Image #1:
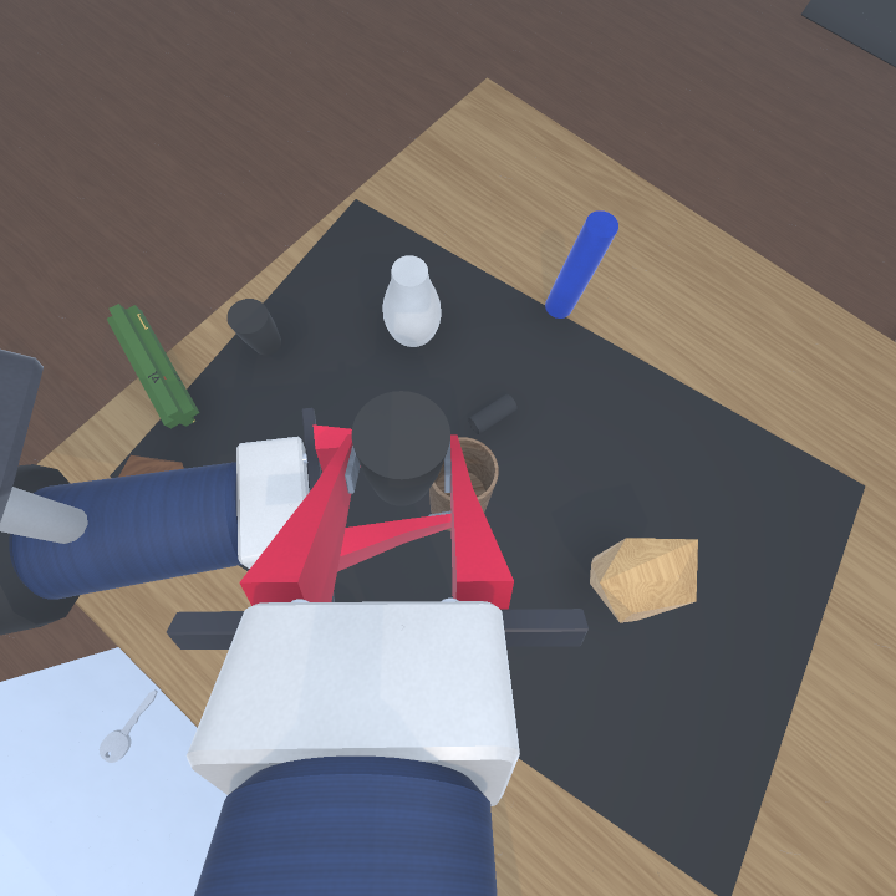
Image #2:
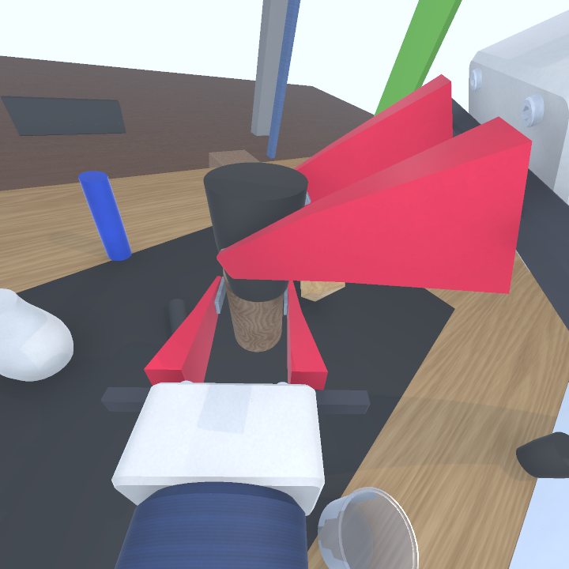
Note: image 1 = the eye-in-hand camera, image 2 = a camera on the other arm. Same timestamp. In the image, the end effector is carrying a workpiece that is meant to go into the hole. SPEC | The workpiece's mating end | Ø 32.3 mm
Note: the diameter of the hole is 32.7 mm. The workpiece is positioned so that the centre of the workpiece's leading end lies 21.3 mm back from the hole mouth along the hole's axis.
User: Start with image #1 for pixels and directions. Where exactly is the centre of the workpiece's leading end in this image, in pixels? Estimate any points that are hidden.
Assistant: (401, 477)
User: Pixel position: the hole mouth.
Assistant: (463, 468)
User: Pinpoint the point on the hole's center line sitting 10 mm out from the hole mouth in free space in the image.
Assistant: (464, 461)
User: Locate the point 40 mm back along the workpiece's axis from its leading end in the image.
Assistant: (401, 439)
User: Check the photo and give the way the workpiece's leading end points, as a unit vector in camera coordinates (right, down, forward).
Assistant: [-0.10, 0.41, 0.91]
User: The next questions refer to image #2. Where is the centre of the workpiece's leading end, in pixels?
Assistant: (258, 280)
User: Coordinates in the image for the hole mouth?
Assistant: (253, 268)
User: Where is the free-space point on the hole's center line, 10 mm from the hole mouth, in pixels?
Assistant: (252, 255)
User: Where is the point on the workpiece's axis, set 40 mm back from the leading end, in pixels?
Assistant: (257, 193)
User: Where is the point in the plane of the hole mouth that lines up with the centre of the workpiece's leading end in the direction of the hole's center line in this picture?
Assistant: (260, 310)
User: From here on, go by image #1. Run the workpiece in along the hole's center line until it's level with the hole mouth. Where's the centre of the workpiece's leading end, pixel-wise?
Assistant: (405, 491)
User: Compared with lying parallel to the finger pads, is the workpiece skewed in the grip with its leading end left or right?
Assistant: Left
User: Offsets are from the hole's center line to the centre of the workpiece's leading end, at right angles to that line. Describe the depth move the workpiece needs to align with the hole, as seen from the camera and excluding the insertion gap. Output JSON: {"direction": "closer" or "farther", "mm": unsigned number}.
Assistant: {"direction": "farther", "mm": 11}
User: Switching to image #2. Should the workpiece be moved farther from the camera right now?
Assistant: Yes
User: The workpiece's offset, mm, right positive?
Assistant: 2 mm
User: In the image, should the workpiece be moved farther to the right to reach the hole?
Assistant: No
